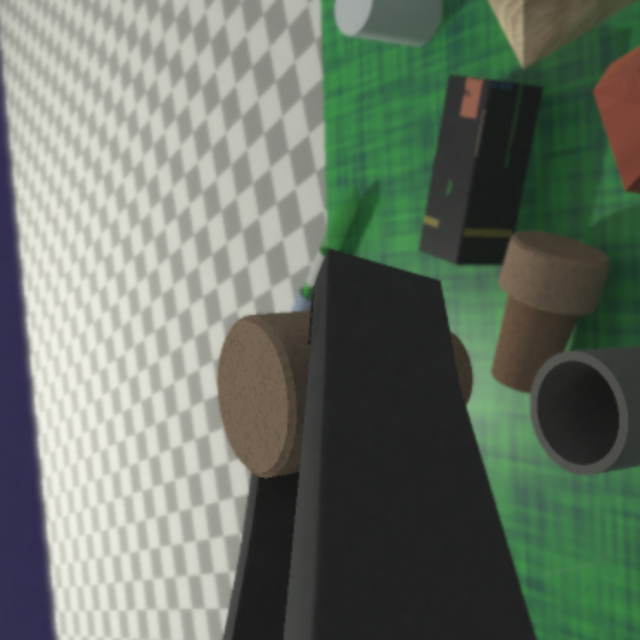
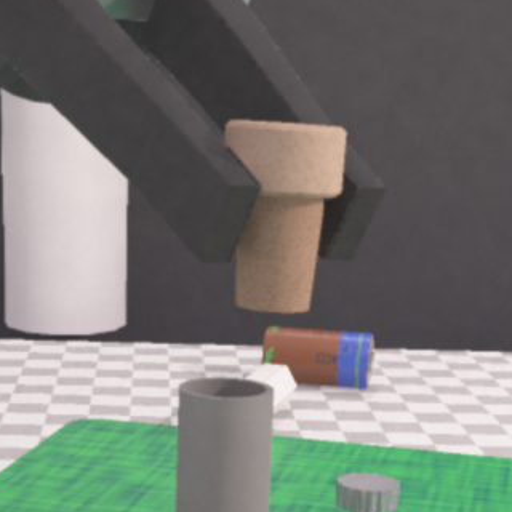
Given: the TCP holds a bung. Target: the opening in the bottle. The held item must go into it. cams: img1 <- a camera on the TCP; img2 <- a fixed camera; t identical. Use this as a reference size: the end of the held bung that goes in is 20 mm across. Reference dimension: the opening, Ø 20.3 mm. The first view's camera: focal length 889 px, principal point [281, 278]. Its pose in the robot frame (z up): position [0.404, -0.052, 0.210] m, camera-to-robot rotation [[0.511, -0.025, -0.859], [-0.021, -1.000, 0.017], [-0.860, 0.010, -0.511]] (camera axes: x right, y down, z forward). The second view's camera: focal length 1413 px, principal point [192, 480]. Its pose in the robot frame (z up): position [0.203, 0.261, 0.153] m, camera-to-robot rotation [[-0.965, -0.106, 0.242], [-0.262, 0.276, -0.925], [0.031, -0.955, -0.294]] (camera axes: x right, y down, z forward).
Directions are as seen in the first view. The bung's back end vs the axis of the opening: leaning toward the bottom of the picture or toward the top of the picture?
Down
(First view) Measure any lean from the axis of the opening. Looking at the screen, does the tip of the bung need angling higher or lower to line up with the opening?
Lower
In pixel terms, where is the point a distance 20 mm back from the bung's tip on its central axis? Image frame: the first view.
[357, 383]
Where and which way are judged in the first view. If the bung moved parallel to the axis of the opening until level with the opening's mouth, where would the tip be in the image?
[527, 365]
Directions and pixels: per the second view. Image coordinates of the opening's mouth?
[226, 387]
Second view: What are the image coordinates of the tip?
[272, 306]
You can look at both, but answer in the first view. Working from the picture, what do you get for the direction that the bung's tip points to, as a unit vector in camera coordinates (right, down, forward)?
[0.87, -0.04, 0.49]
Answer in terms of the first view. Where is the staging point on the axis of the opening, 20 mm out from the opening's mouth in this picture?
[501, 422]
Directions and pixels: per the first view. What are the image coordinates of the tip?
[442, 372]
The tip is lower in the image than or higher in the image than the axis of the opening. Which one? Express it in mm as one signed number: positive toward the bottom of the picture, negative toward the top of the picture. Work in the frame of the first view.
-10.3
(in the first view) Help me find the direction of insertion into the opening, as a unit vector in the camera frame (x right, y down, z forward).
[0.86, -0.01, 0.51]
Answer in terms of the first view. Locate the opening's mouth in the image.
[576, 412]
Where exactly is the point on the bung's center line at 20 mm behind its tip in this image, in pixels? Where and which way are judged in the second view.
[278, 222]
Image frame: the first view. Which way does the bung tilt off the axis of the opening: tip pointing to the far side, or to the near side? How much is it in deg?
1 degree to the near side
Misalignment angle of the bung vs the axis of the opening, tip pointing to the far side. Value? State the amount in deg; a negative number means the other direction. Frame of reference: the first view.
-1
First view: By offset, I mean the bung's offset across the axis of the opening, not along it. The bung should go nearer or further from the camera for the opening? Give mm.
Nearer, 11.0 mm.
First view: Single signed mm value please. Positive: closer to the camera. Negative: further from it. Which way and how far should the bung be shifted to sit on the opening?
11.0
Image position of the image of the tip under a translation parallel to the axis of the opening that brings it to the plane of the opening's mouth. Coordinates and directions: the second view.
[267, 400]
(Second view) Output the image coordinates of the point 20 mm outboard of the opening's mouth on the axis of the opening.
[229, 309]
